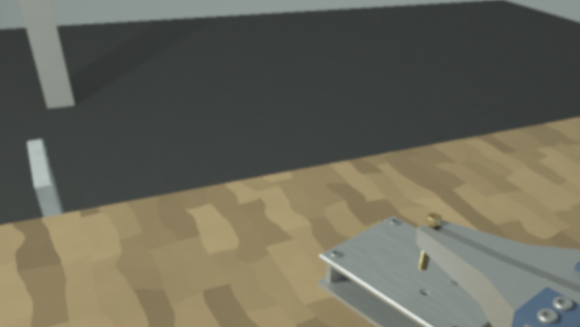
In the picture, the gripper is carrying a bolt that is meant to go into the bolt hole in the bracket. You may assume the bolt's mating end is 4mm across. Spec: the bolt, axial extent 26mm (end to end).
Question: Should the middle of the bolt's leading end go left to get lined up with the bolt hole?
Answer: no
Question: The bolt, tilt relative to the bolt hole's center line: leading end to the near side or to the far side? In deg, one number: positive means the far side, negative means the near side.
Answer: -1.2
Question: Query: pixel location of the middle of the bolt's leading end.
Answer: (422, 268)
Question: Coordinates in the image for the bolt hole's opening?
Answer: (424, 292)
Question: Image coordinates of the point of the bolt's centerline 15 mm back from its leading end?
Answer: (429, 239)
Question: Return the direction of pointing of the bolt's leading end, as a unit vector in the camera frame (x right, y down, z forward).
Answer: [-0.06, 0.81, 0.59]
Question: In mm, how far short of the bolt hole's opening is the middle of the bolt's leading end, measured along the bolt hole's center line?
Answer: 11 mm
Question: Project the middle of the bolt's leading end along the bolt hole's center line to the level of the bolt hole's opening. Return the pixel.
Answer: (418, 287)
